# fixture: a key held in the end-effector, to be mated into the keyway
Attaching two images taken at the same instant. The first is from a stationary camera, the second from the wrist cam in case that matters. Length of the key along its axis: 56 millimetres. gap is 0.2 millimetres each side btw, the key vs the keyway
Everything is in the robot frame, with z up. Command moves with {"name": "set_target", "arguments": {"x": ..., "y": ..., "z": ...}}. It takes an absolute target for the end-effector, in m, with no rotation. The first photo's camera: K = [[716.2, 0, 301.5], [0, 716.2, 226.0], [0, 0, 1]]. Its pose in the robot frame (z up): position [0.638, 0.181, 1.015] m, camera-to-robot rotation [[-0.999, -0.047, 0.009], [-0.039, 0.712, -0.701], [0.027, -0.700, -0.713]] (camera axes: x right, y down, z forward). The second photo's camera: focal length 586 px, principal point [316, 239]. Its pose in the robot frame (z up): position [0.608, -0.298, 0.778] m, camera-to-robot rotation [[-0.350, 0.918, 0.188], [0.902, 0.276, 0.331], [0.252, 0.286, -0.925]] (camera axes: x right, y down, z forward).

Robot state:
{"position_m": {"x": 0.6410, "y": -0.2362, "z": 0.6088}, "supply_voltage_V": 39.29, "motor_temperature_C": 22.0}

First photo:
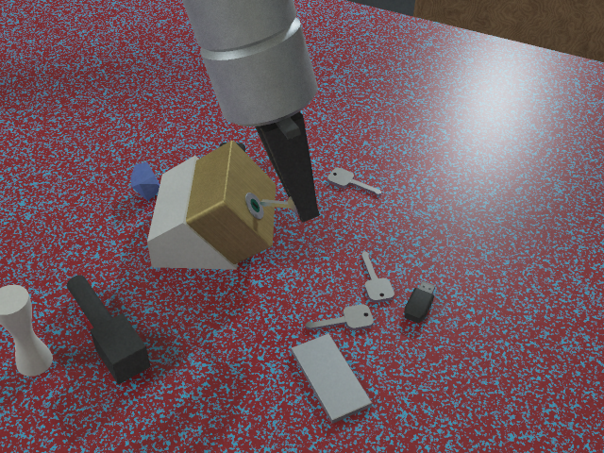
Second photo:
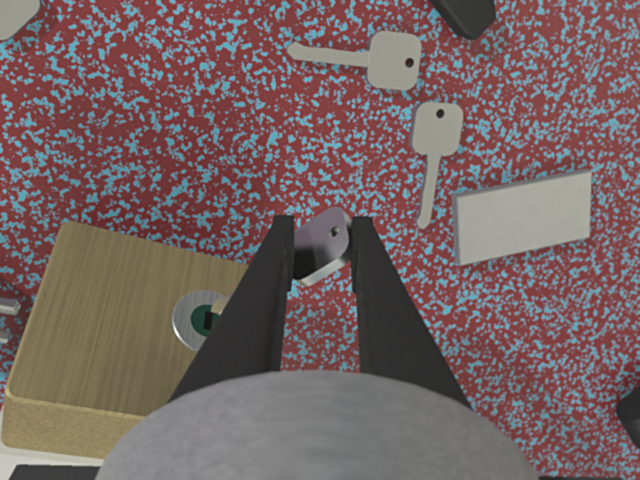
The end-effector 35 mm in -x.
{"name": "set_target", "arguments": {"x": 0.6060, "y": -0.2362, "z": 0.6088}}
